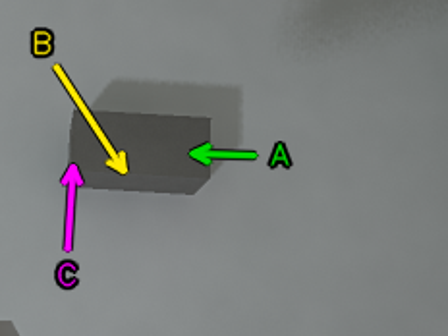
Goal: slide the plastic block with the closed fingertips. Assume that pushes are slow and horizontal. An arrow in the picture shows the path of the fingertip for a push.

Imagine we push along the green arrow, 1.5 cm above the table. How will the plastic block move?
It slides along with almost no turn.
